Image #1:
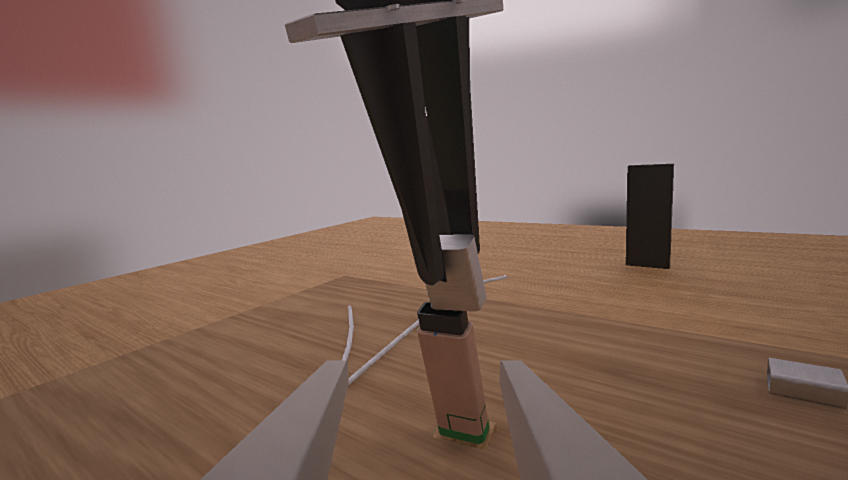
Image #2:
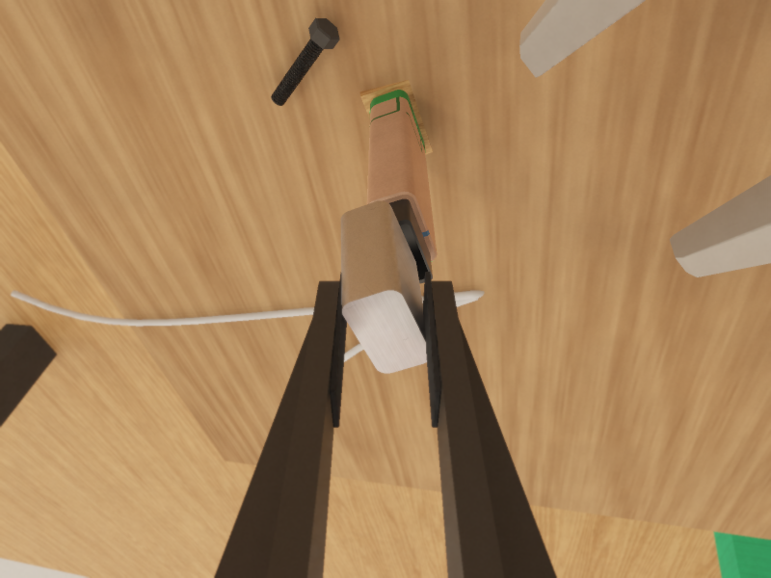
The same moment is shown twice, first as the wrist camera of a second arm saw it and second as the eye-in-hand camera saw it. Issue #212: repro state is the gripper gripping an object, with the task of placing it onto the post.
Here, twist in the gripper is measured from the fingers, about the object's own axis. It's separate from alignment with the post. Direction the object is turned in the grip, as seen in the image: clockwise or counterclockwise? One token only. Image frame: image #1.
counterclockwise
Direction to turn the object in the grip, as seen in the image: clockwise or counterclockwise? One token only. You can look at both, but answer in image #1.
clockwise
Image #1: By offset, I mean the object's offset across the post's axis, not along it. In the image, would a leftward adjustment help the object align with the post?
Yes
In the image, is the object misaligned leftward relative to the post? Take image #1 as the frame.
No
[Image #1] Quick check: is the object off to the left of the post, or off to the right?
It's off to the right.
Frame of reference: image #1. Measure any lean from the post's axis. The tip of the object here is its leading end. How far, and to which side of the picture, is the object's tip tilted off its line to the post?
3.5° to the right
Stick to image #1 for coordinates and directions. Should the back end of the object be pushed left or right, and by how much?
Right, 3.5°
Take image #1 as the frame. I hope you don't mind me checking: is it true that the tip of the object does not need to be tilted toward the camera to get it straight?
No
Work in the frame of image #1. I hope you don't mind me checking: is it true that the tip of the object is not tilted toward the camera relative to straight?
Yes
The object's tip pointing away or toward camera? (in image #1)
away
